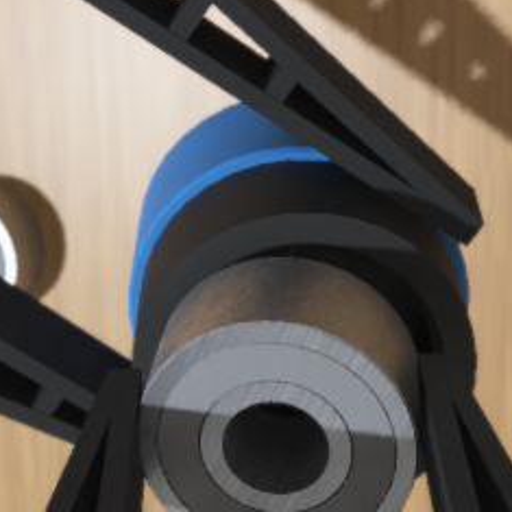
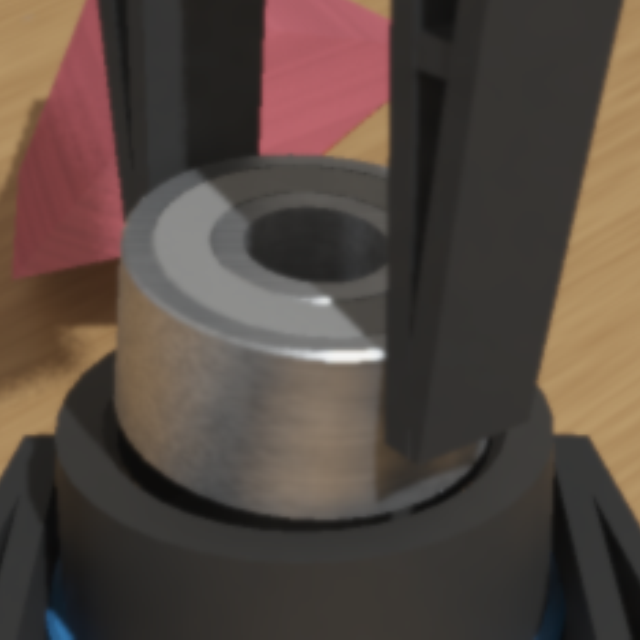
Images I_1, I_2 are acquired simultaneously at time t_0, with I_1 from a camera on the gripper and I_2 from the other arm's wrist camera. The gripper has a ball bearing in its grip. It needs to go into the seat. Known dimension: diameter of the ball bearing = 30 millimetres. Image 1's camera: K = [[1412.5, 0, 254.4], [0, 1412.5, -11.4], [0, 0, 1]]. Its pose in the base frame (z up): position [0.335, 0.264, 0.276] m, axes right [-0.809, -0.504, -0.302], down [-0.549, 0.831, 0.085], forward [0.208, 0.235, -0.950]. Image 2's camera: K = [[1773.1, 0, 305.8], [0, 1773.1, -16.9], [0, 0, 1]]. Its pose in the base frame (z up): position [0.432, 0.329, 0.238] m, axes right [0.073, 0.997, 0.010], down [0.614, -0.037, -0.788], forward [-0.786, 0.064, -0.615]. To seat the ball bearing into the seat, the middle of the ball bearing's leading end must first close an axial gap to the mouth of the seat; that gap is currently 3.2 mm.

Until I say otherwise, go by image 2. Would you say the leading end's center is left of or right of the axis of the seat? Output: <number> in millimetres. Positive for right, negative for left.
0
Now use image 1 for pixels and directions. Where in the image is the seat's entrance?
x=304, y=370
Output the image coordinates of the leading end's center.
x=288, y=374
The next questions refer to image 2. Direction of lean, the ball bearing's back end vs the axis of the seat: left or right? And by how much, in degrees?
right, 5°
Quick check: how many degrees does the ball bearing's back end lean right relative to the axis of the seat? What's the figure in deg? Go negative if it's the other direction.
5
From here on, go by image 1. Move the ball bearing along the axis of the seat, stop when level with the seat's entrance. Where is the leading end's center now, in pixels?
x=287, y=359
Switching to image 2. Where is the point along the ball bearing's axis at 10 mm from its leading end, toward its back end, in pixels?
x=313, y=287
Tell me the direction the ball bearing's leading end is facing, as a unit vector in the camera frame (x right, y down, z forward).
[-0.08, 0.92, 0.37]
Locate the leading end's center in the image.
x=303, y=395
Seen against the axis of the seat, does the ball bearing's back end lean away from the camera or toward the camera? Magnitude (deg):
toward, 6°
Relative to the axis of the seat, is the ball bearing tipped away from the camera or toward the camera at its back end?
toward
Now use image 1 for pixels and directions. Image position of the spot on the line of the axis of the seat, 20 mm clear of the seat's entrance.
x=312, y=476
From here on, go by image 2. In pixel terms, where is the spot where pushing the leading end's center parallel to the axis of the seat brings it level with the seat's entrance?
x=303, y=430
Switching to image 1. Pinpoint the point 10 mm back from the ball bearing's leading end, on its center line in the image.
x=279, y=426
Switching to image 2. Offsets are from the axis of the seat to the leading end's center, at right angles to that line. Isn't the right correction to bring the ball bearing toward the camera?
No
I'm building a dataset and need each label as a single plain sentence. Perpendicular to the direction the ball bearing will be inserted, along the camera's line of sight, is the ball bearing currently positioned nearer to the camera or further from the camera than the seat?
It is positioned nearer to the camera.
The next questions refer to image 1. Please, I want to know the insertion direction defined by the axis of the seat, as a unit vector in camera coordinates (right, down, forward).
[-0.01, -0.29, 0.96]
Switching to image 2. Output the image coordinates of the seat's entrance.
x=304, y=414
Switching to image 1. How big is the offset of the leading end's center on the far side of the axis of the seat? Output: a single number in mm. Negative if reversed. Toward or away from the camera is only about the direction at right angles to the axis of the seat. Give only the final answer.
-2
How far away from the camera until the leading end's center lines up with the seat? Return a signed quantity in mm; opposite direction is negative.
2
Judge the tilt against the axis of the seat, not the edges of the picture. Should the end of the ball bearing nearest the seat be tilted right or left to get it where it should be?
left
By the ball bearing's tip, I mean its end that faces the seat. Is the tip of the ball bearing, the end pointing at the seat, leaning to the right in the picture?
Yes
